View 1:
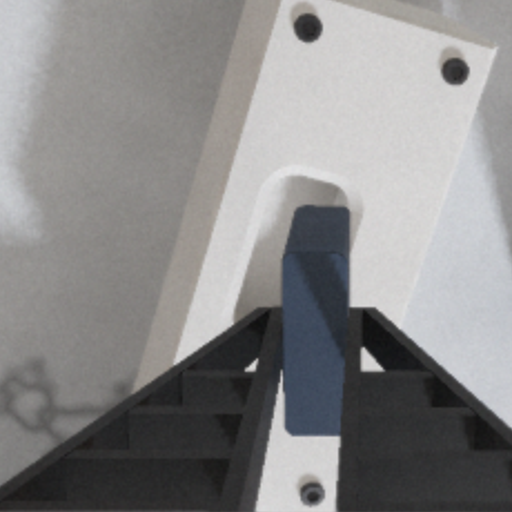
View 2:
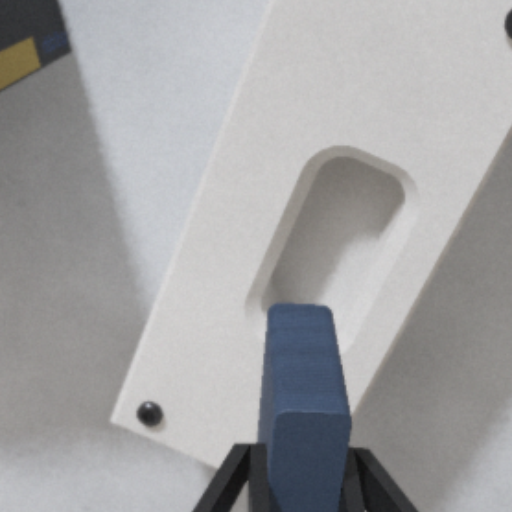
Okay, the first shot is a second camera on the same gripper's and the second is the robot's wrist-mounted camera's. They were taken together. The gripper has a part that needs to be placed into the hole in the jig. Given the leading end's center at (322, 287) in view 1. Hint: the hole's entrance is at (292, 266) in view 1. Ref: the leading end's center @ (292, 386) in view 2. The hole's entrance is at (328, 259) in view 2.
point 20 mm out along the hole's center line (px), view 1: (311, 318)
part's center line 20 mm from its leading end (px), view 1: (315, 345)
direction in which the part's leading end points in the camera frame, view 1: [0.00, -0.25, 0.97]
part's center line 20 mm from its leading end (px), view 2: (303, 499)
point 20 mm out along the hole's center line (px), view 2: (309, 325)
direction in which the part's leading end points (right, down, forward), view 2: [0.00, -0.54, 0.84]
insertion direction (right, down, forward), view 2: [0.20, -0.48, 0.86]
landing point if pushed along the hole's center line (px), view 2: (317, 298)
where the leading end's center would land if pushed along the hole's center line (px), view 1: (297, 228)
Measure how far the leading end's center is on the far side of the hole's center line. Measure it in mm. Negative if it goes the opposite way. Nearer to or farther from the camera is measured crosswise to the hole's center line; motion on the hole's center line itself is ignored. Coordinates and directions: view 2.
6
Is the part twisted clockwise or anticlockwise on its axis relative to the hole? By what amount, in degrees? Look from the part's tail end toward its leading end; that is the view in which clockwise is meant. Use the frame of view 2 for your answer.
anticlockwise, 17.5°
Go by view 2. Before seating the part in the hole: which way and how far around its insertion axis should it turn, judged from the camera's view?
clockwise 17.5°
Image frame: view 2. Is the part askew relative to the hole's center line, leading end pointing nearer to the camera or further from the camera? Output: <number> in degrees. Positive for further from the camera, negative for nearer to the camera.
-1.2
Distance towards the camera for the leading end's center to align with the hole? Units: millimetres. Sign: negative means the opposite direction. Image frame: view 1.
-5
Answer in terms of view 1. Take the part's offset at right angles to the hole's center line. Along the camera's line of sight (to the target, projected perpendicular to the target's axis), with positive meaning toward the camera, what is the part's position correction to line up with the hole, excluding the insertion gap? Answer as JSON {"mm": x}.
{"mm": -5}
